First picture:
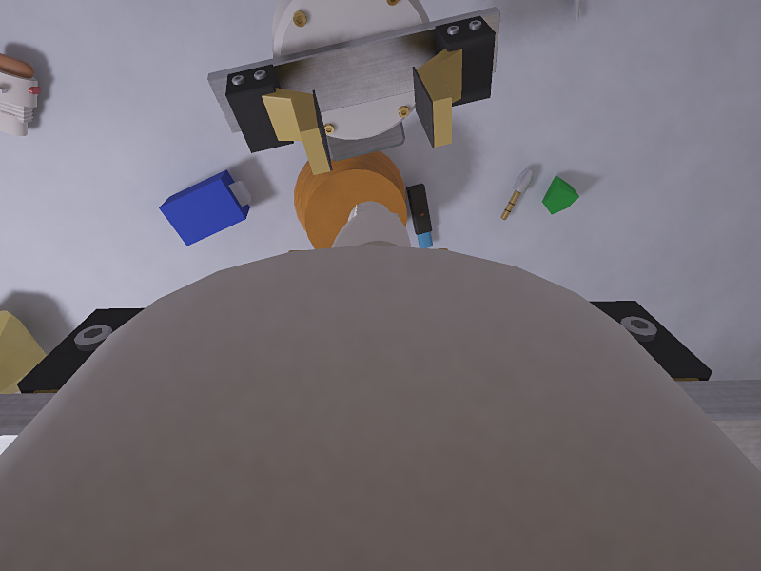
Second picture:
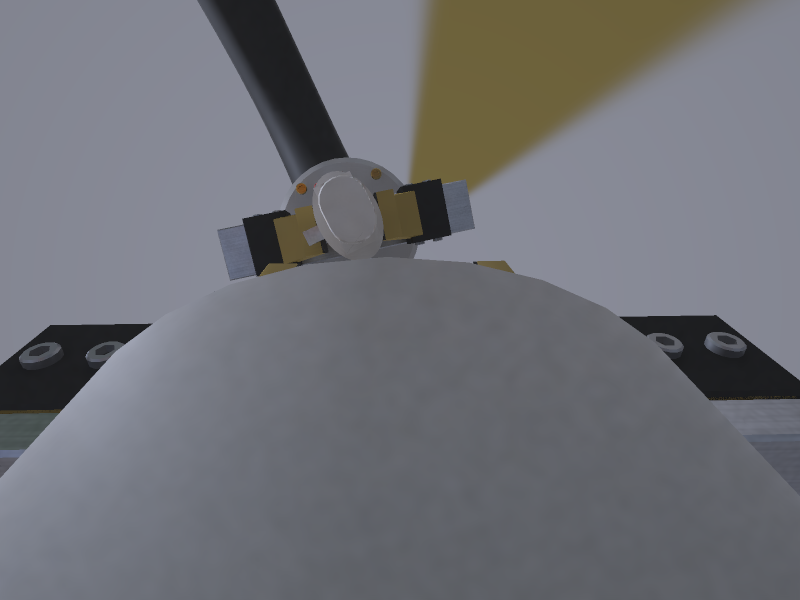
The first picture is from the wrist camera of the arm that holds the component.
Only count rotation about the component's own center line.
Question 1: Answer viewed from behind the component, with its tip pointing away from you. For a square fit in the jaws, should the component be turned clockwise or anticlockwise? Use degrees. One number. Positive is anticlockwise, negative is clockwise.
14.3
